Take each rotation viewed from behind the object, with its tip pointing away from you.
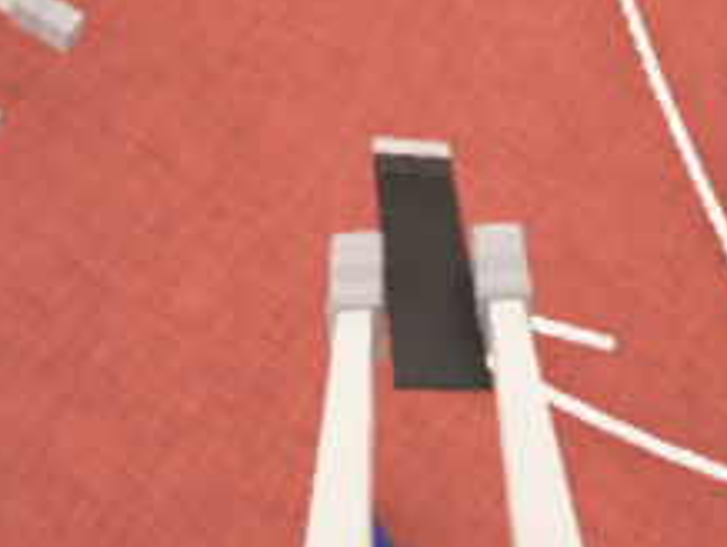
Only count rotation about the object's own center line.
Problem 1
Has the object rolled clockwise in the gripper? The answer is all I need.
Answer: Yes
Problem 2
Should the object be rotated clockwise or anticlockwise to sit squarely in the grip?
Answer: Anticlockwise
